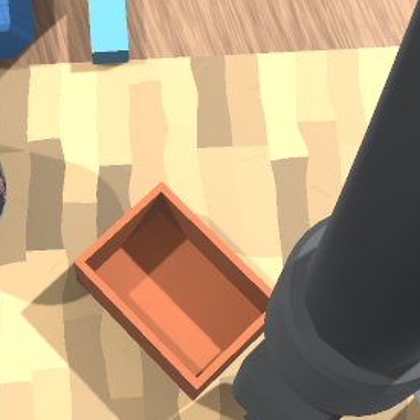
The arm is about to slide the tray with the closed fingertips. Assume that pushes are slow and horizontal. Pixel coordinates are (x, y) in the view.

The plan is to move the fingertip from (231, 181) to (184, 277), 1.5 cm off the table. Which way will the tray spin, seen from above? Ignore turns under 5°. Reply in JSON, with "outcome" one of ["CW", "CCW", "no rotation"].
{"outcome": "no rotation"}

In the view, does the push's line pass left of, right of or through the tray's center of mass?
Through it

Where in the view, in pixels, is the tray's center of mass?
(176, 292)
